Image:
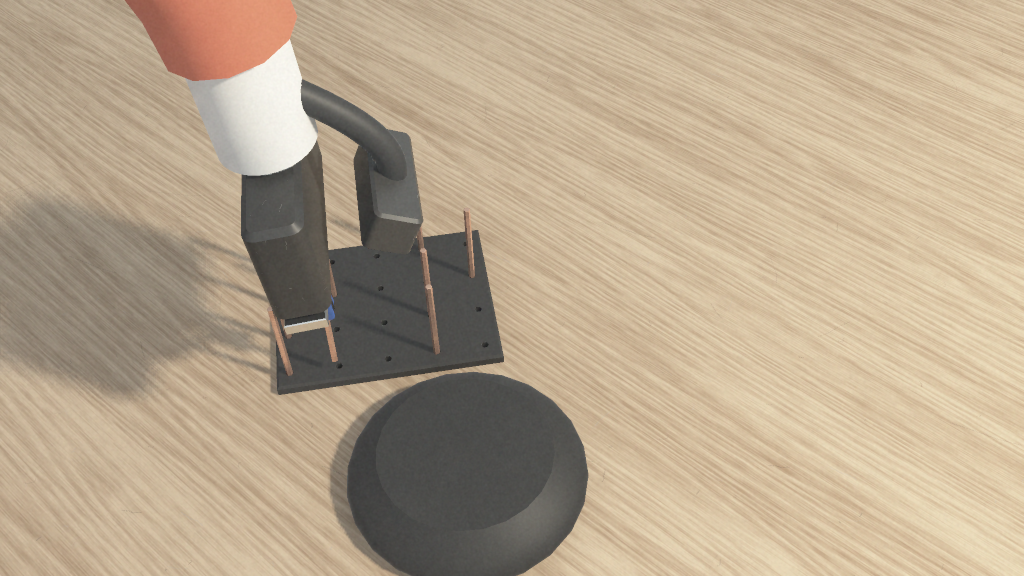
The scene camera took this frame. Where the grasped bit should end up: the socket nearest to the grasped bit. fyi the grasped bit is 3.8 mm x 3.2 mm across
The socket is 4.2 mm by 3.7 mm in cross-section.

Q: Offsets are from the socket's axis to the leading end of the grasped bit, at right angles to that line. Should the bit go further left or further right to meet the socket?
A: right
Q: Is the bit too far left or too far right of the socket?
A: left
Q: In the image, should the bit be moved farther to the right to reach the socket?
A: Yes
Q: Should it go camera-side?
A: No.
